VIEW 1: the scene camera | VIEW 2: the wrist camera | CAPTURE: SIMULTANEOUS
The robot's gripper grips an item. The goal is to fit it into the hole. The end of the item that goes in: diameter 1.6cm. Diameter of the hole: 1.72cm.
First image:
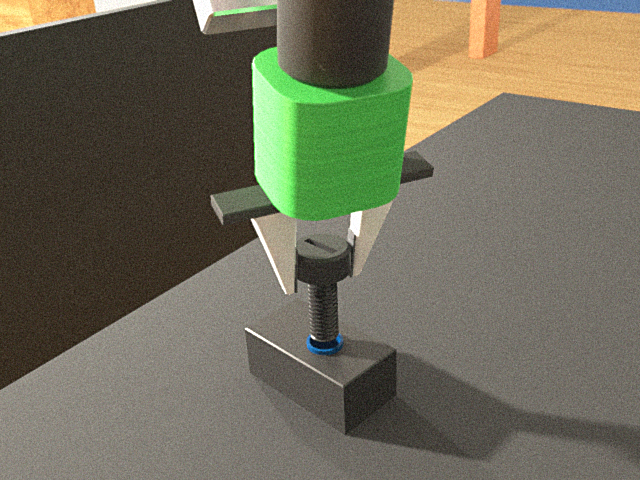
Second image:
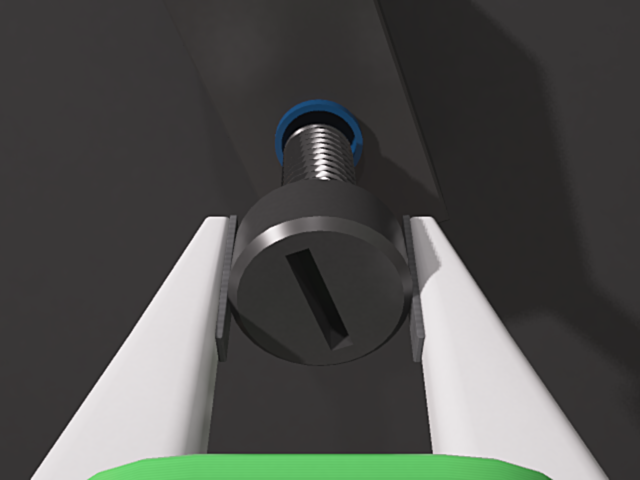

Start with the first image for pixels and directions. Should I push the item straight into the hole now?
Yes. It's lined up and straight, so push it straight in.
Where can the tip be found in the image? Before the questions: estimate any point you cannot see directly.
[324, 334]
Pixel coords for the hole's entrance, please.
[324, 340]
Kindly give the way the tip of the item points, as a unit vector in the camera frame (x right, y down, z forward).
[0.04, 0.88, 0.46]
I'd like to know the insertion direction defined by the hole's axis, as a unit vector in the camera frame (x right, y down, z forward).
[0.05, 0.88, 0.47]
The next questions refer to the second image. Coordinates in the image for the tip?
[317, 155]
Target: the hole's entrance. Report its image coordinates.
[318, 145]
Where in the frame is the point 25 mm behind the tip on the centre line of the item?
[318, 210]
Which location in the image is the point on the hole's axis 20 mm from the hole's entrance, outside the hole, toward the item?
[318, 186]
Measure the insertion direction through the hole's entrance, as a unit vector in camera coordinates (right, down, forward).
[0.00, -0.53, 0.85]
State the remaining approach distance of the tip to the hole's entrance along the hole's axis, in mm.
4.2 mm
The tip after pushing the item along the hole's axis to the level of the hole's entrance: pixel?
[318, 147]
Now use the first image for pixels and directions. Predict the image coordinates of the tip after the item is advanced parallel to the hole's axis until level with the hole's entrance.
[324, 340]
